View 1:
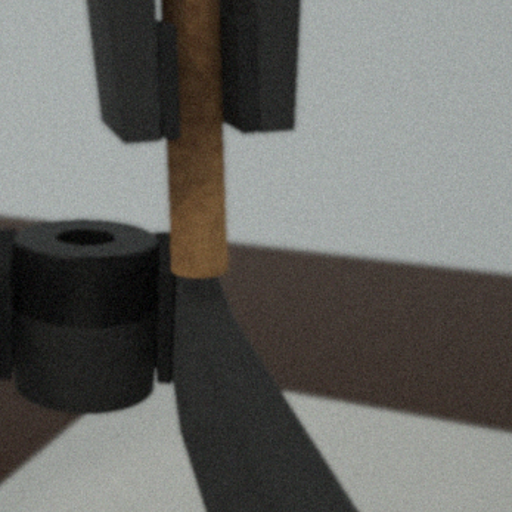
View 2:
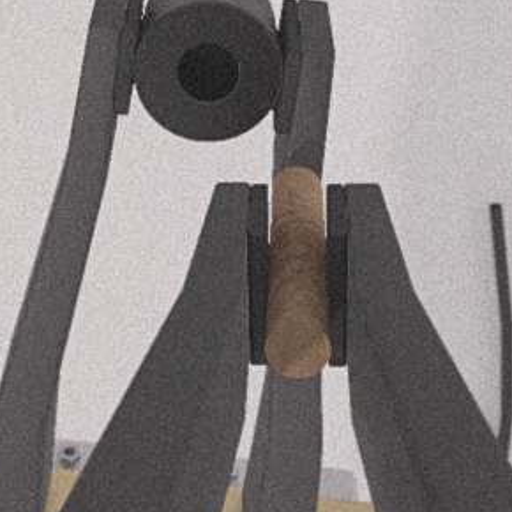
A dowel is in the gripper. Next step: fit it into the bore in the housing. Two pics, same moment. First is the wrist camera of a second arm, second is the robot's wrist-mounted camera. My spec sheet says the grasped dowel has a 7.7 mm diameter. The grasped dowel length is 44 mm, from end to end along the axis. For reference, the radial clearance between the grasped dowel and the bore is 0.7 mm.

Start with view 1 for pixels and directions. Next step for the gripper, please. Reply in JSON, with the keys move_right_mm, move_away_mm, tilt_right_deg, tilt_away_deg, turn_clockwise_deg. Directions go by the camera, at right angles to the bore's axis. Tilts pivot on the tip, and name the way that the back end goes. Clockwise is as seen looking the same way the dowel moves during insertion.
{"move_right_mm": -16.6, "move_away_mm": 15.8, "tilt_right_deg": 4, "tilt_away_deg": 1, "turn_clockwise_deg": 0}
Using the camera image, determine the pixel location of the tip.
(199,268)
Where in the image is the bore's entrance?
(85,236)
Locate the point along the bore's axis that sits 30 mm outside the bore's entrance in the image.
(87,42)
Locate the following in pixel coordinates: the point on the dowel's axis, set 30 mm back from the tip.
(191,51)
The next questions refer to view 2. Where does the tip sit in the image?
(297,189)
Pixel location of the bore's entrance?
(208,73)
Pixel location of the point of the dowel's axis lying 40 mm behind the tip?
(297,332)
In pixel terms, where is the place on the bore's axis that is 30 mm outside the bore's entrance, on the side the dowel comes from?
(207,154)
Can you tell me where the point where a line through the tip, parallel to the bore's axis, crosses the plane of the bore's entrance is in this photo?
(297,188)
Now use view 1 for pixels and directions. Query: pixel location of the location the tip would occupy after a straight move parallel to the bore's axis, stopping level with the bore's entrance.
(199,271)
